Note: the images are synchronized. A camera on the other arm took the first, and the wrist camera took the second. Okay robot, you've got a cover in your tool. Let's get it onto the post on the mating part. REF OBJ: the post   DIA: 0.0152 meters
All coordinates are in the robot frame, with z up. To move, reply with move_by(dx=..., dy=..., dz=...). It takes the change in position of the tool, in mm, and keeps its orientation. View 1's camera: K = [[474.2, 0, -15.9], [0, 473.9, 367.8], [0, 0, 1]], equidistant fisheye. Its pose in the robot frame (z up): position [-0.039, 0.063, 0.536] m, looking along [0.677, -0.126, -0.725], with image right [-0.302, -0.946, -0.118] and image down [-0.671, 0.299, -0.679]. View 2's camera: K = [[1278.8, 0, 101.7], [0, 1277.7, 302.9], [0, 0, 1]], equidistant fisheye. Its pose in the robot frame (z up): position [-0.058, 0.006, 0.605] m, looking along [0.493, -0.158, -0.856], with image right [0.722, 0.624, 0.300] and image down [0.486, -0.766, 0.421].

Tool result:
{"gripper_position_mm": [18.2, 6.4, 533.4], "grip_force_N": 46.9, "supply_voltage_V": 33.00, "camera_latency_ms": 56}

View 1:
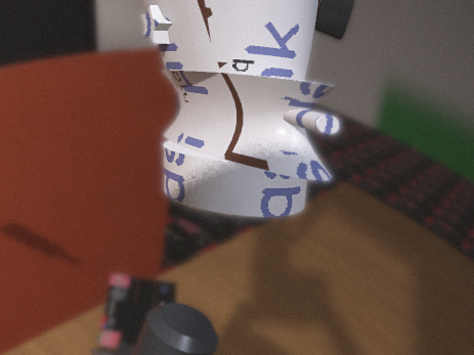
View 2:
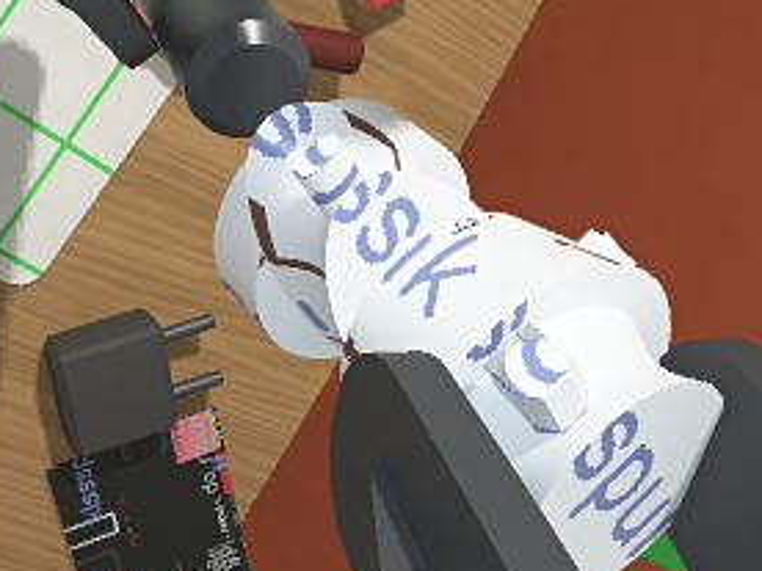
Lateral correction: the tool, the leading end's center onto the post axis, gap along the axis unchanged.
move_by(dx=-0.3, dy=0.4, dz=0.1)
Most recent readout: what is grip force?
46.9 N
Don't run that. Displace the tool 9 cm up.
move_by(dx=0.0, dy=0.0, dz=90.0)
